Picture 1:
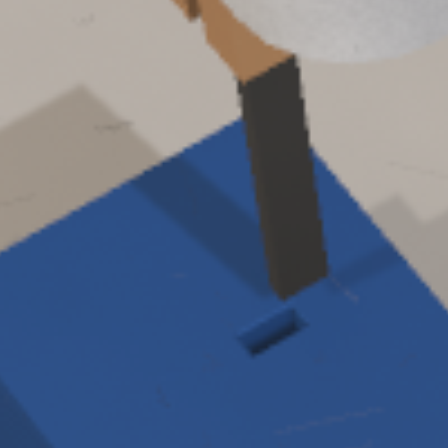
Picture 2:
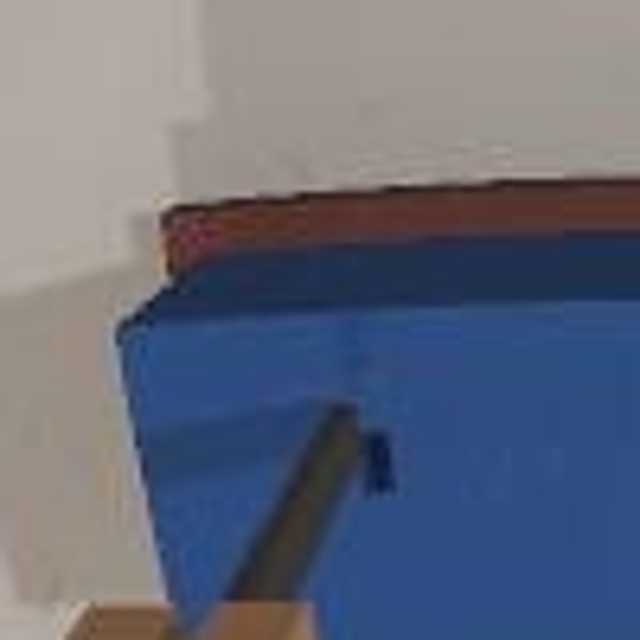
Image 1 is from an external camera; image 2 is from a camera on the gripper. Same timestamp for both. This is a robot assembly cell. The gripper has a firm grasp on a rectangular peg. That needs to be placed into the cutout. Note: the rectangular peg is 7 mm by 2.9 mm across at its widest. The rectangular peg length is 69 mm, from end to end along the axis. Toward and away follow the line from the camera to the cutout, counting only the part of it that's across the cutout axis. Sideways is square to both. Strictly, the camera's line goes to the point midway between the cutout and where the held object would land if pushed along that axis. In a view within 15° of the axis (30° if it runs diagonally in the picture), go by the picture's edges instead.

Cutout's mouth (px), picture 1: [272, 329]
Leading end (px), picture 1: [299, 280]
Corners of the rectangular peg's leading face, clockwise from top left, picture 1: [270, 286], [317, 259], [329, 275], [282, 302]
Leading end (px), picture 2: [347, 431]
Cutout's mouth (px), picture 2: [374, 462]
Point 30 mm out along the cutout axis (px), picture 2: [309, 577]
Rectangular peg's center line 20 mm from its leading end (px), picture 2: [309, 501]
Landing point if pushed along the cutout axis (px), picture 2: [354, 419]
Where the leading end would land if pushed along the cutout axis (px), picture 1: [303, 298]
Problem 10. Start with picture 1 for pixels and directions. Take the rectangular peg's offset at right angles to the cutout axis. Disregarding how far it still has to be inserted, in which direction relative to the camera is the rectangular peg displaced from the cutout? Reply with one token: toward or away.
away
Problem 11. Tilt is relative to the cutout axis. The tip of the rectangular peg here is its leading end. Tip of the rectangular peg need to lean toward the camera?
Yes
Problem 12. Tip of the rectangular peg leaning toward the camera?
No
